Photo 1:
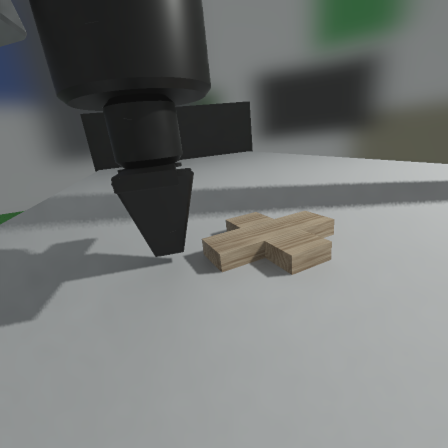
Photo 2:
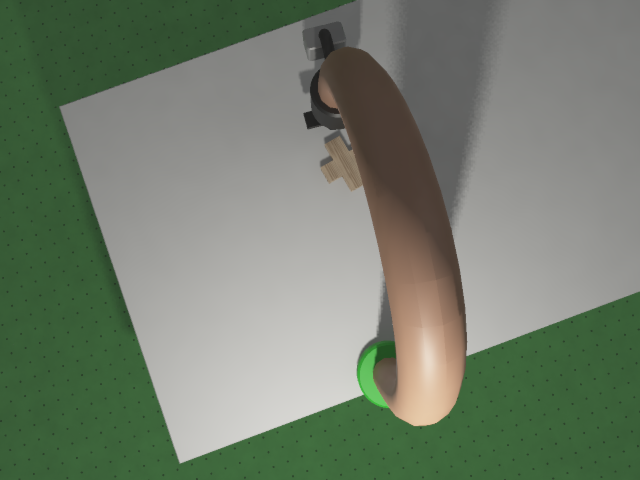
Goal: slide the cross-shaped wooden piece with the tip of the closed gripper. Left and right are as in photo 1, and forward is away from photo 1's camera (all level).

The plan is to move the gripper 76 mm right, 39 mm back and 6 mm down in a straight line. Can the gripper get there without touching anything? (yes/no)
no
